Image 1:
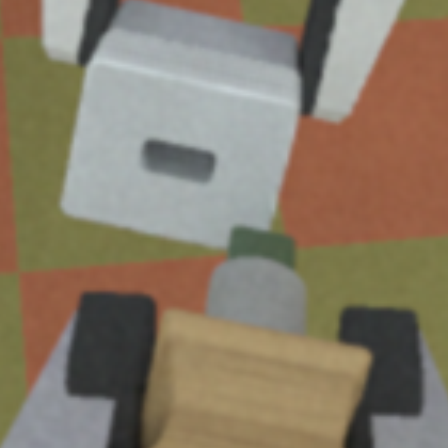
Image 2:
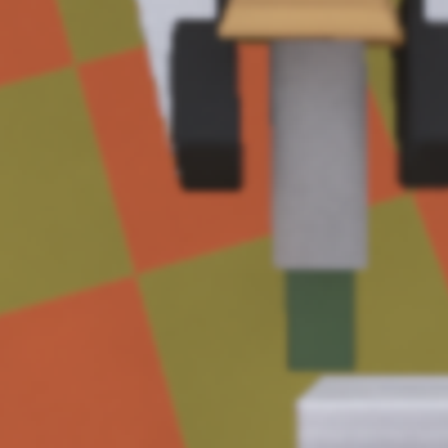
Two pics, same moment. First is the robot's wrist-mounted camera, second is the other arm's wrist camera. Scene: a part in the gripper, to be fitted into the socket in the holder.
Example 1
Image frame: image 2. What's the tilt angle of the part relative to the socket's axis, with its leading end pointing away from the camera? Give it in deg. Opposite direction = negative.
0
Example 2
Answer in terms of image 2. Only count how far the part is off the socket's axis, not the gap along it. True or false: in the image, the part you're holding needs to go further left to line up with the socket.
False
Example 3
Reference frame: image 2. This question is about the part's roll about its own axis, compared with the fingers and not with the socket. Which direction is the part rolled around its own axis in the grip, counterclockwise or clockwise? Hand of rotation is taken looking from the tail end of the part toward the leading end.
clockwise
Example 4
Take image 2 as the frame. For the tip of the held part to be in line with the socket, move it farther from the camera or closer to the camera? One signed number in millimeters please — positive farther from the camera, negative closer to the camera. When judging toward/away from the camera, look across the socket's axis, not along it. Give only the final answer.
-7
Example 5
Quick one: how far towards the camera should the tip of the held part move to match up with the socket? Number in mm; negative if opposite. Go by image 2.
7
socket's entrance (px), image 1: (177, 161)
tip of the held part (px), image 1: (261, 241)
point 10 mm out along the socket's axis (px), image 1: (167, 202)
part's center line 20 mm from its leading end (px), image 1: (253, 345)
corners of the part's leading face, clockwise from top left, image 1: (232, 222), (296, 236), (291, 259), (227, 246)
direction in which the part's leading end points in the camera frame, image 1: [0.07, -0.30, 0.95]
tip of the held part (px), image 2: (322, 369)
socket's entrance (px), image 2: (422, 387)
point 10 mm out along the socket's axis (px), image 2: (420, 278)
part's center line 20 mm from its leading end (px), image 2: (318, 155)
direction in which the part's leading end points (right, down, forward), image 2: [-0.01, 0.98, 0.21]
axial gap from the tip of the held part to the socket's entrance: 1 mm
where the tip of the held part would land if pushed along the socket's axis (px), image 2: (322, 378)
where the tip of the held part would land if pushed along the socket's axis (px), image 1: (262, 237)
